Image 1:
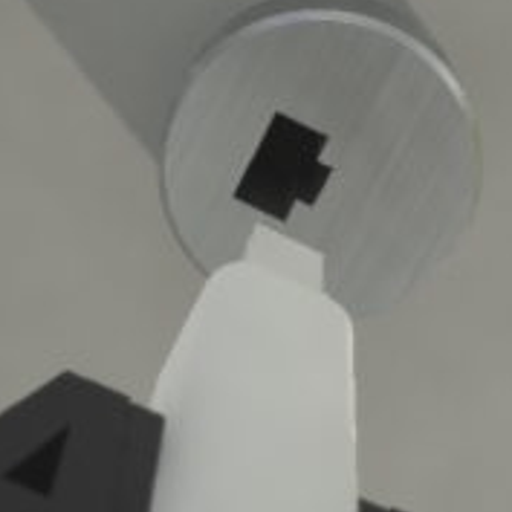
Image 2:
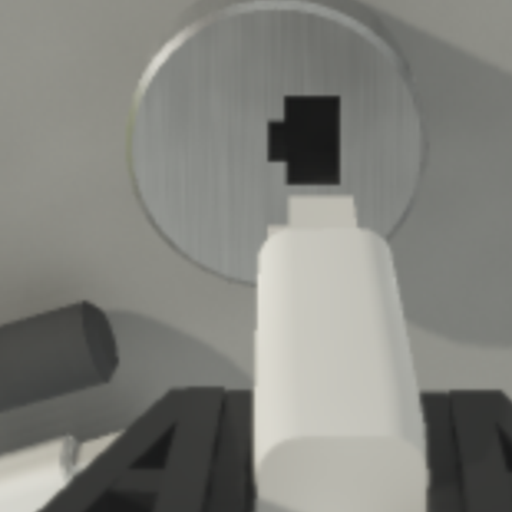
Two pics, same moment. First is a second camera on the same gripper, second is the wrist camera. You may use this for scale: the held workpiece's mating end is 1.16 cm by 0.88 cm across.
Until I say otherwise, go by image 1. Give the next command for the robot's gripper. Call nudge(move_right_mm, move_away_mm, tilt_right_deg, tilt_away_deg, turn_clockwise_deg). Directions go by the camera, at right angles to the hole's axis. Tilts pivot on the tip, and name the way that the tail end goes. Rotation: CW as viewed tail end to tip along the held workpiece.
nudge(0.0, -0.2, 0, 0, 0)
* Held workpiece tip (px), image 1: (262, 291)
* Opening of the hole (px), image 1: (280, 167)
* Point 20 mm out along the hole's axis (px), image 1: (272, 220)
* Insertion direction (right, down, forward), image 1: [-0.01, -0.29, 0.96]
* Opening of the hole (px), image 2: (312, 140)
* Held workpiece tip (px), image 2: (320, 247)
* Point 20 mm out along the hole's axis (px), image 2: (316, 189)
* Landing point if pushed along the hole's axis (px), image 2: (312, 139)
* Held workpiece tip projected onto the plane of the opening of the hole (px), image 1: (280, 168)
